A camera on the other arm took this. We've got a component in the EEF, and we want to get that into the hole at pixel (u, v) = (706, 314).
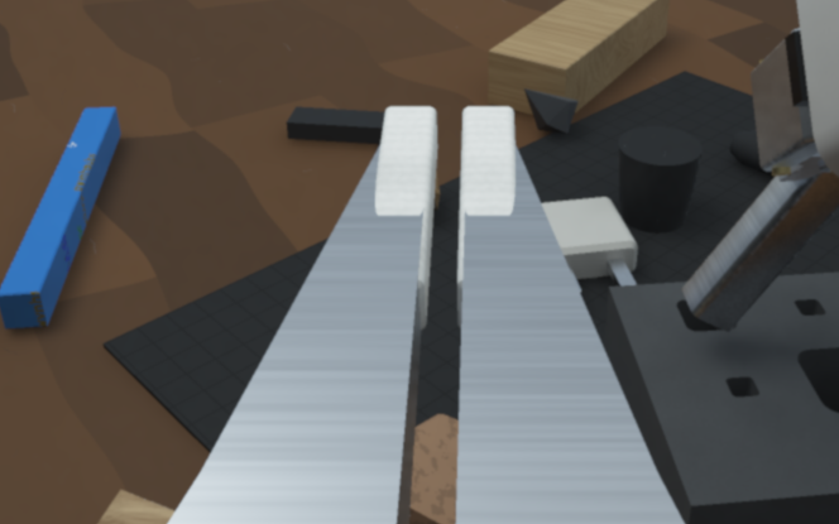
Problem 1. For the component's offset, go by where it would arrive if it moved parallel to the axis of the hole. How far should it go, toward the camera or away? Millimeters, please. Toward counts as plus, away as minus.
-18.3 mm

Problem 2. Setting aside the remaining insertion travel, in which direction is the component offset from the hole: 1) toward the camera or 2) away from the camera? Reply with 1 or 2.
1

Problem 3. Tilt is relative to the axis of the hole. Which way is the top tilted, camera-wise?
Away from the camera.

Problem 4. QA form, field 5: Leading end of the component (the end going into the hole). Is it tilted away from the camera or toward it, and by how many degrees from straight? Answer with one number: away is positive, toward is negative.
-11°

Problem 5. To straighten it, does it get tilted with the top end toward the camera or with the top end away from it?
Top toward

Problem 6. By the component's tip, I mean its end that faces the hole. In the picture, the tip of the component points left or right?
left
